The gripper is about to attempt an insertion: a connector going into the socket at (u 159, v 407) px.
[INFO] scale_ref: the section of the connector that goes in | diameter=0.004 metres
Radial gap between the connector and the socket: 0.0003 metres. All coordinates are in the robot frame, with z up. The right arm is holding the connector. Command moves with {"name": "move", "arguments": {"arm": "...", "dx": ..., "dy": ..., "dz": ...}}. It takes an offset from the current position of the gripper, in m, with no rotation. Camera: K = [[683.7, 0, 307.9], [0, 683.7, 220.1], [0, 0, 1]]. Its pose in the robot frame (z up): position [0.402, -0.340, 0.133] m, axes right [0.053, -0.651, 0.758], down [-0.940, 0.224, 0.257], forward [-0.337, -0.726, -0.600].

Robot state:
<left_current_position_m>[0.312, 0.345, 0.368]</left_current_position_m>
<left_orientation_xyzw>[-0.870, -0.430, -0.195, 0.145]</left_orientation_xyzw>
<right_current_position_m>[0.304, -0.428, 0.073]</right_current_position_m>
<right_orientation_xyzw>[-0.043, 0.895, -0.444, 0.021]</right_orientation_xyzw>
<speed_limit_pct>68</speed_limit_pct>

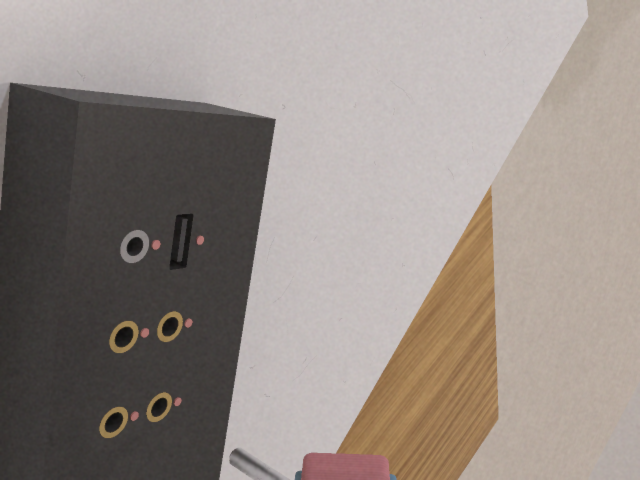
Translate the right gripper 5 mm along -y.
{"name": "move", "arguments": {"arm": "right", "dx": 0.000, "dy": -0.005, "dz": 0.000}}
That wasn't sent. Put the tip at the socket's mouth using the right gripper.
{"name": "move", "arguments": {"arm": "right", "dx": 0.004, "dy": 0.004, "dz": -0.021}}
